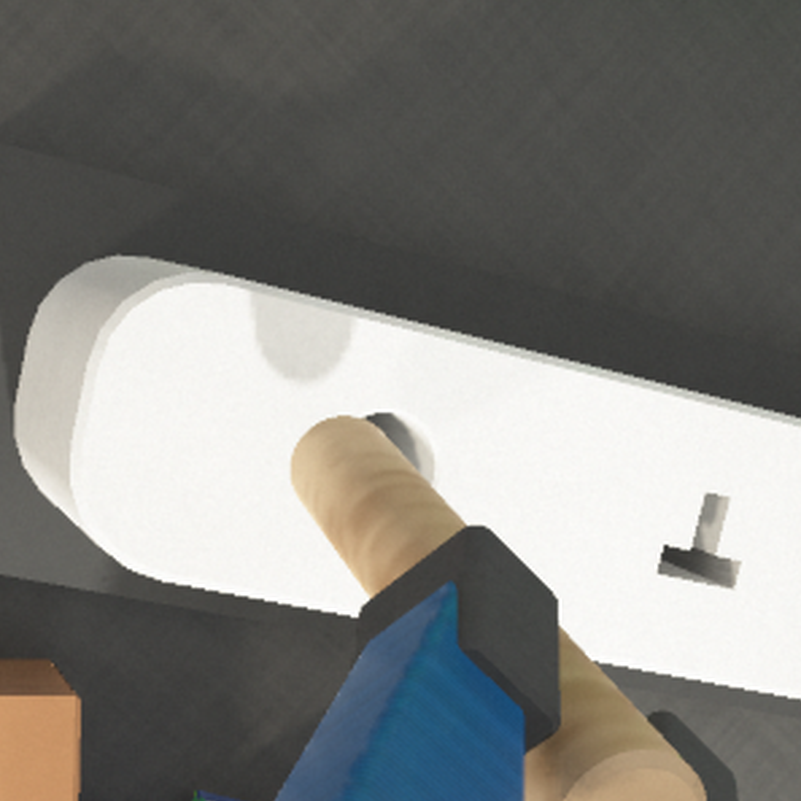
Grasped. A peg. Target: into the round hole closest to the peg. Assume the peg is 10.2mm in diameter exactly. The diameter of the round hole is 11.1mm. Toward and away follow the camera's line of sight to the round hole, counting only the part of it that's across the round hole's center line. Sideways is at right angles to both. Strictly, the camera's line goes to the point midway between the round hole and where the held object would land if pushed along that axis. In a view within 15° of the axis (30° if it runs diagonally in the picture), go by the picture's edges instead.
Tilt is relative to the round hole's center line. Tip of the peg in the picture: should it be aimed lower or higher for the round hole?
lower

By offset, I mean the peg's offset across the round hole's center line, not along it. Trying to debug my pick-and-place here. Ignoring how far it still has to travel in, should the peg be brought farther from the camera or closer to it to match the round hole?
Farther
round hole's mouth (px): [384, 468]
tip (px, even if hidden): [340, 465]
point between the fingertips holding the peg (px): [552, 697]
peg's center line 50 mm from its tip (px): [495, 656]
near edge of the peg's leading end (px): [301, 447]
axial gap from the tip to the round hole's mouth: 8.1 mm
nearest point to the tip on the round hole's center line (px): [409, 479]
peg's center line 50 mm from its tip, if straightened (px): [532, 555]
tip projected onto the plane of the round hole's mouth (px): [317, 454]
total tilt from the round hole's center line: 9°
